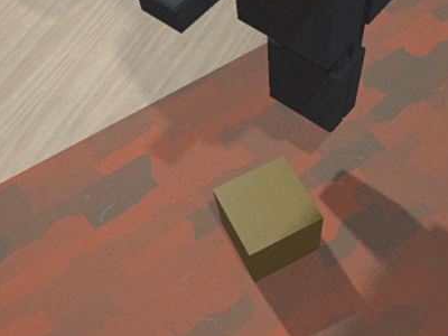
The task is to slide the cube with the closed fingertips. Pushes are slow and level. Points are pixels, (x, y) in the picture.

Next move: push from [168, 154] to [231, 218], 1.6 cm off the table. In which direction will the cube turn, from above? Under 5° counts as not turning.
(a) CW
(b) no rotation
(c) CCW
c
